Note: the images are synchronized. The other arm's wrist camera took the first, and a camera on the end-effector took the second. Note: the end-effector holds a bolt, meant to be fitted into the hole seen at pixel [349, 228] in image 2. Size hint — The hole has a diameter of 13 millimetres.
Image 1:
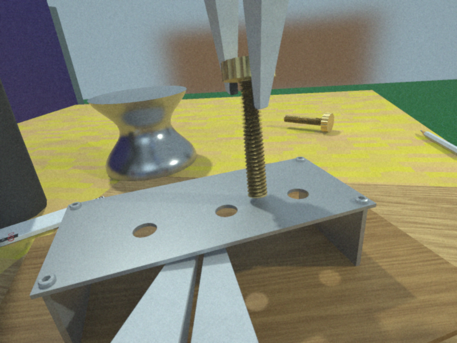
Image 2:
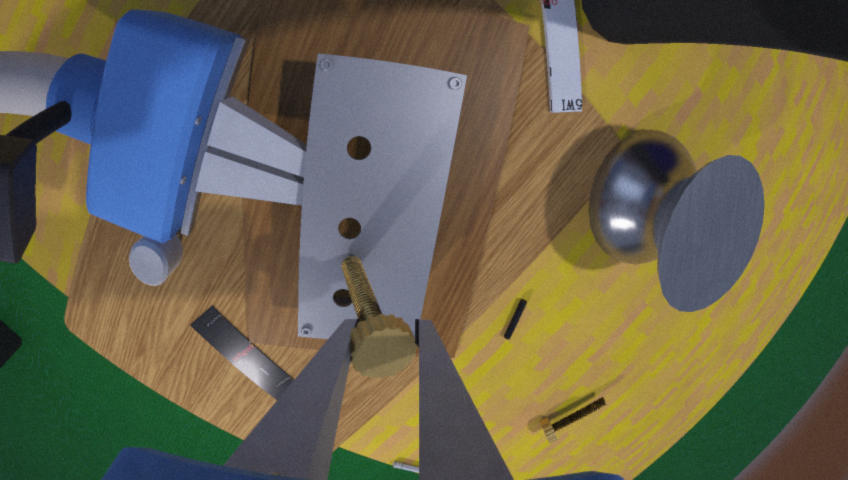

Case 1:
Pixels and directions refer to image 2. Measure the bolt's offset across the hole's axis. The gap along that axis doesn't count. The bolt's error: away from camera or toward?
Away from the camera.

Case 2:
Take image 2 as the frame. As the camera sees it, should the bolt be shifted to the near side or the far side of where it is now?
the near side

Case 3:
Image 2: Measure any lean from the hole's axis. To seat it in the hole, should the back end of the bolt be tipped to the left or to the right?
left

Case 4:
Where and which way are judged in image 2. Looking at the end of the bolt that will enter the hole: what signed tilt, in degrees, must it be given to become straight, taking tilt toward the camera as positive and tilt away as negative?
-3°

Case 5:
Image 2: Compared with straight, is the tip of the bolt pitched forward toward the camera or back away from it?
The tip is pitched forward toward the camera.

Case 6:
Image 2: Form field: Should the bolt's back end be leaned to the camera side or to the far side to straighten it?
The back end should be leaned 3° to the camera side.

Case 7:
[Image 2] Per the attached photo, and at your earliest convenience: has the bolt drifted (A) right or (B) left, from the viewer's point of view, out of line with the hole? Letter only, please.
A

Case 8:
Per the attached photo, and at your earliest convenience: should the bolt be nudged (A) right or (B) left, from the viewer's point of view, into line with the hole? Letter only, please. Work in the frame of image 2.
B
